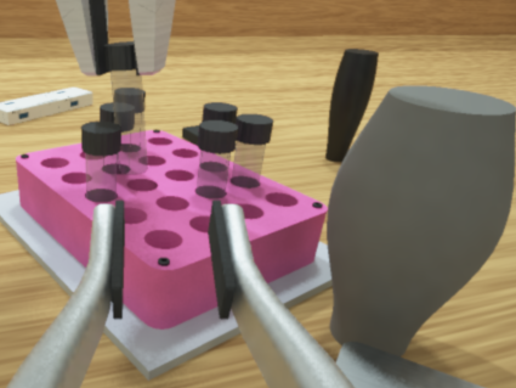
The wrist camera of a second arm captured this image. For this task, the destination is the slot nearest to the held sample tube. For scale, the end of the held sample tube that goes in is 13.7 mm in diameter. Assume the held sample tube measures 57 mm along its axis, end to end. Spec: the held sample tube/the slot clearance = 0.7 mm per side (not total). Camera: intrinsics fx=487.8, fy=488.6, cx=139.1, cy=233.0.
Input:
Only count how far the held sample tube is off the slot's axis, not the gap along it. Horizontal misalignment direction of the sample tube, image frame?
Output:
left
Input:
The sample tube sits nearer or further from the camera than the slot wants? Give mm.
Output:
Further, 2 mm.
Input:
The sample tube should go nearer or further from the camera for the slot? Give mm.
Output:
Nearer, 2 mm.
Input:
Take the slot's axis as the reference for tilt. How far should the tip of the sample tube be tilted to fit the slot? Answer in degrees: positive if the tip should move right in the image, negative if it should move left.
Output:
-6°
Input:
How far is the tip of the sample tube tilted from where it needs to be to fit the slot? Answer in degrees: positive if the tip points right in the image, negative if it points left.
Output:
+6°
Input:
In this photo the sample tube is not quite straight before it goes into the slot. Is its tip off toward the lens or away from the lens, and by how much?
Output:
Toward the lens, 3°
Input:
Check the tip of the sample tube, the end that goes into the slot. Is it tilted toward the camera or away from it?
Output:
Toward the camera
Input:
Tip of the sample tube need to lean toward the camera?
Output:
No
